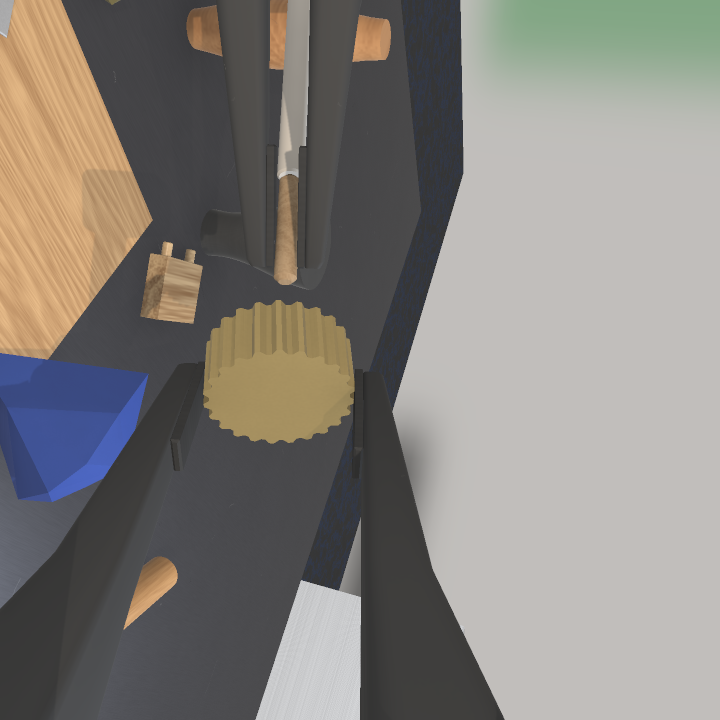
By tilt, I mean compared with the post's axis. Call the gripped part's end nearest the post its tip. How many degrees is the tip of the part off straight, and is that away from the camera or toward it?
21°, away from the camera
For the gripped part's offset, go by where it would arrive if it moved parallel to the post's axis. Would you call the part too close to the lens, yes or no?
No
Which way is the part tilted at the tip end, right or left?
Left
